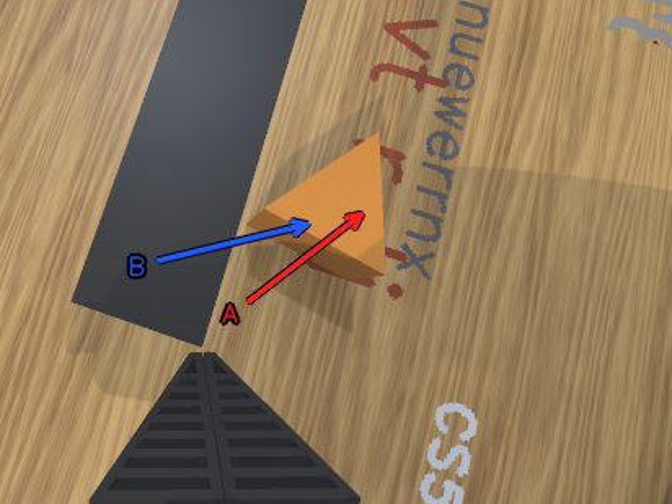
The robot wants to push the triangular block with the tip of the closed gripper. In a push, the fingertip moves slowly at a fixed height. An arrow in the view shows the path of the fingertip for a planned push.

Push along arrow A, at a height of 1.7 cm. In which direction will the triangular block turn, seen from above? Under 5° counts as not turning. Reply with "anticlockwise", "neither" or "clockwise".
anticlockwise
